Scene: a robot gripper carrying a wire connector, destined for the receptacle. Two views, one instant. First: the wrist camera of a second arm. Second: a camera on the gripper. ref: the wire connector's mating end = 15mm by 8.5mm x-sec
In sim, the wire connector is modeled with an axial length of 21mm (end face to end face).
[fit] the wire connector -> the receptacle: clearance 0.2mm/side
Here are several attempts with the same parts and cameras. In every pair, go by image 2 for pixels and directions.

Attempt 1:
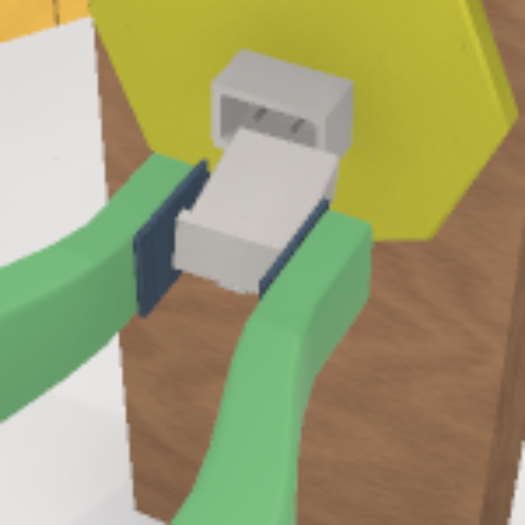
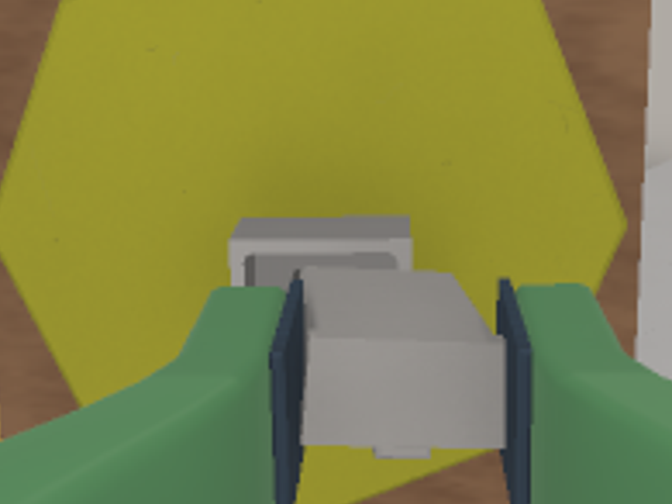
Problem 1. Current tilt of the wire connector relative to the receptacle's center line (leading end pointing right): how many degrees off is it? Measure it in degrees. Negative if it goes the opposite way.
-8
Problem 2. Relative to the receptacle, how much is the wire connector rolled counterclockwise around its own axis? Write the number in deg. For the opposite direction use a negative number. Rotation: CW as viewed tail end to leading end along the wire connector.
-6
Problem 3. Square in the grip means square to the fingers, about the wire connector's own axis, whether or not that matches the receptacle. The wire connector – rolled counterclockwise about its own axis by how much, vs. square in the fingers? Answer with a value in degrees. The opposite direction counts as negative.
-6
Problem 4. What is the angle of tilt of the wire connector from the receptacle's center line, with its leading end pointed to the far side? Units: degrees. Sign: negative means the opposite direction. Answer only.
1
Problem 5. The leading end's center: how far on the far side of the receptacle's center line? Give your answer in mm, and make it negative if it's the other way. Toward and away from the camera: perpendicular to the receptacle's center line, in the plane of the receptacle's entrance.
-0.7
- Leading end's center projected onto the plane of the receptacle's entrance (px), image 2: (375, 295)
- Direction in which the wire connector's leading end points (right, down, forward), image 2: [-0.14, -0.26, 0.96]

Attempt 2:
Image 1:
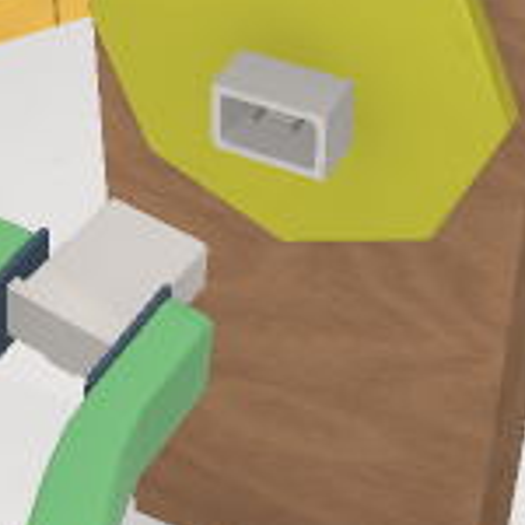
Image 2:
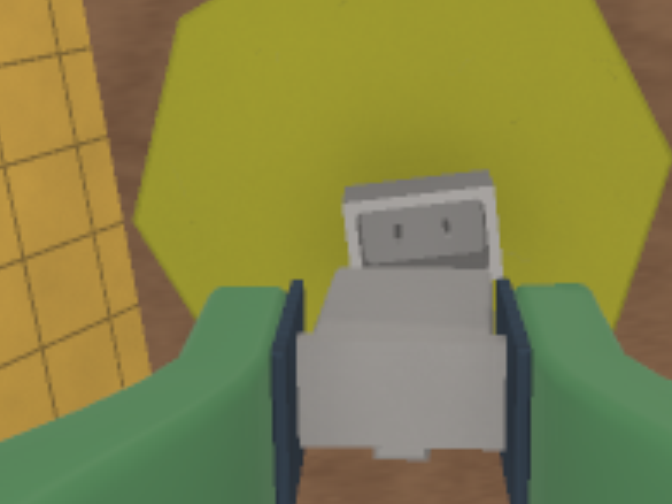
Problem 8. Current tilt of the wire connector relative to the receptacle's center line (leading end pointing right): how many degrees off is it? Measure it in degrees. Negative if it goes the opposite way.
3
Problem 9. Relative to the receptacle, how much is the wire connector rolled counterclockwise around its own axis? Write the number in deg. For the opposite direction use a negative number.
-6
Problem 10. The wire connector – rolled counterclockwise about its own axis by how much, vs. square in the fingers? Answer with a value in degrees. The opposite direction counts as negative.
0
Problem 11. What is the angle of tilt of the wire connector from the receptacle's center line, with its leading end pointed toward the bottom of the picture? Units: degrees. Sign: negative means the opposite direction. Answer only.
-1
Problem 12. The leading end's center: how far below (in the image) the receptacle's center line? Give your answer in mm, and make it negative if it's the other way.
-0.7
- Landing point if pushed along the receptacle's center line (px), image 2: (410, 236)
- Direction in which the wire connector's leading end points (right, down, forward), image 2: [0.06, -0.27, 0.96]

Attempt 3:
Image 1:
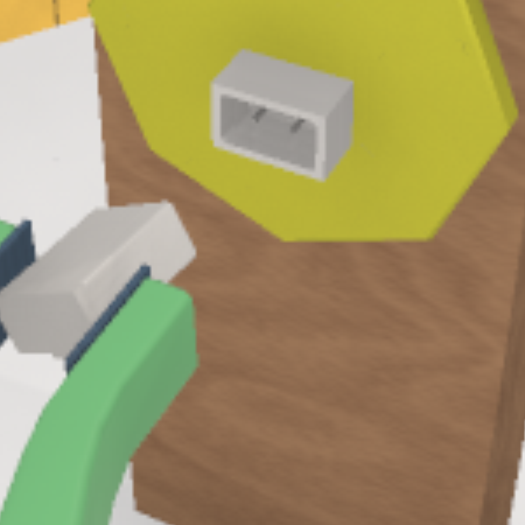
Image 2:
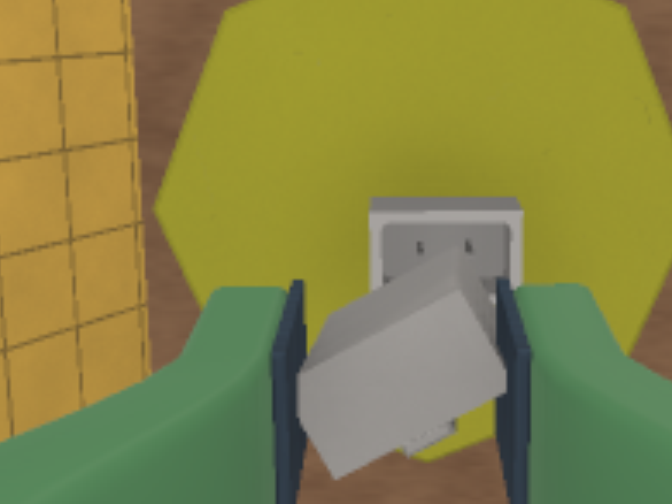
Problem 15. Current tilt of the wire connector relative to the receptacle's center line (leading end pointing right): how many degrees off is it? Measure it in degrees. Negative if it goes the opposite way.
4
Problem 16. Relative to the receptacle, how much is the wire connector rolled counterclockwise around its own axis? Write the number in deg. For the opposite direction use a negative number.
29
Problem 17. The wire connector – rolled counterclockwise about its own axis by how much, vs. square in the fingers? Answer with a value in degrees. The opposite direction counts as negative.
29
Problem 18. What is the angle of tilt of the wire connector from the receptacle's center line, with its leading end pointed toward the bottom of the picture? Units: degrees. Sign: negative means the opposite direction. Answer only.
1
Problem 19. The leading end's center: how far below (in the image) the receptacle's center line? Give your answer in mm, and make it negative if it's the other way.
-0.6
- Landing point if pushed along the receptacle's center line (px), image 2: (410, 254)
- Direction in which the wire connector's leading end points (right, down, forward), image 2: [0.08, -0.19, 0.98]

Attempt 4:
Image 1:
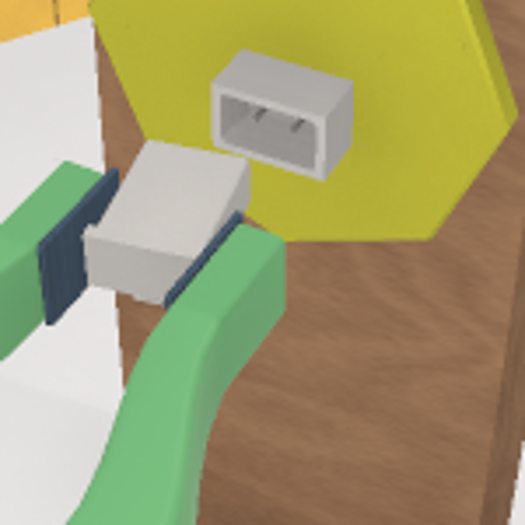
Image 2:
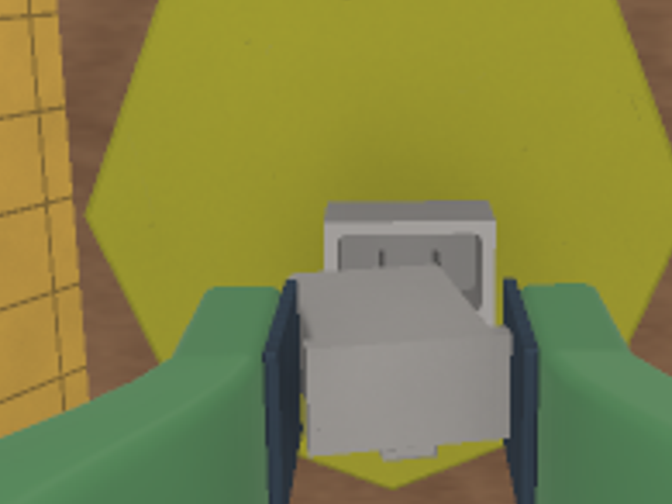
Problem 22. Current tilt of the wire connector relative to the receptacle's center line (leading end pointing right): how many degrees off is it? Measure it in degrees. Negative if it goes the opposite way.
-11
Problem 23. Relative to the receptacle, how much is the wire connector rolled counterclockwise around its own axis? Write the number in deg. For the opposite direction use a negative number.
0
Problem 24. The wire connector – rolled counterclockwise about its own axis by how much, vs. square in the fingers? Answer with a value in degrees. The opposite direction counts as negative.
0
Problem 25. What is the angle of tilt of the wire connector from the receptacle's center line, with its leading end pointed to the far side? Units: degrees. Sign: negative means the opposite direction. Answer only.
-1
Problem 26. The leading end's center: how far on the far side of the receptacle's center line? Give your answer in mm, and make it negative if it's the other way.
-0.1
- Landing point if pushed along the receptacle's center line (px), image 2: (367, 274)
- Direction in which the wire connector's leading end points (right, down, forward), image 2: [-0.19, -0.26, 0.95]

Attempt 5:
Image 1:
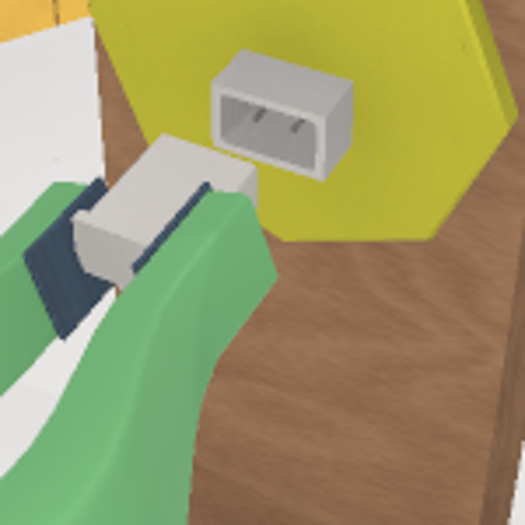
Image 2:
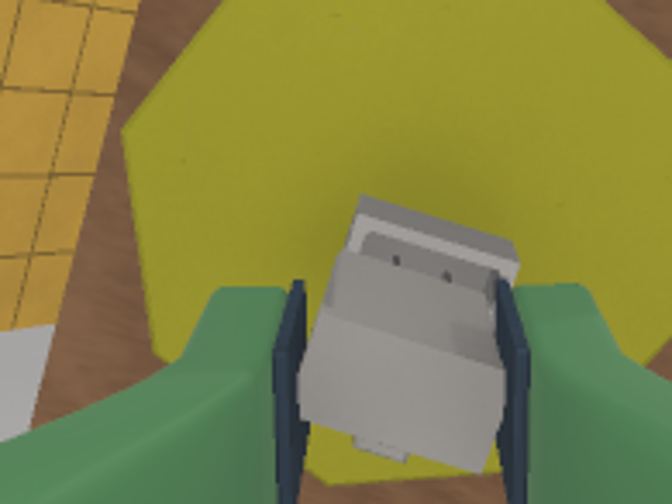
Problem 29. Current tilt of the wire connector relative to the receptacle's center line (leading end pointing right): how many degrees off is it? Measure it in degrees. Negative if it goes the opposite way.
0
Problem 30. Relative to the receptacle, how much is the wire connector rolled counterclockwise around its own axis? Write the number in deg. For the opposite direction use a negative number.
-1
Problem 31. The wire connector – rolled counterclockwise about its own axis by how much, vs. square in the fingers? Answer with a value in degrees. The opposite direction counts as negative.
-19
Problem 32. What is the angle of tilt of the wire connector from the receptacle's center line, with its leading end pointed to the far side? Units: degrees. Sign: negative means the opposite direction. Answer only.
0
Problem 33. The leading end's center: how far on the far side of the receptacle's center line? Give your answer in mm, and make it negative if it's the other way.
-1.6
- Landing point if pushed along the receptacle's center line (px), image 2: (400, 274)
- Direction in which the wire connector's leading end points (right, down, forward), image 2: [0.00, -0.26, 0.97]
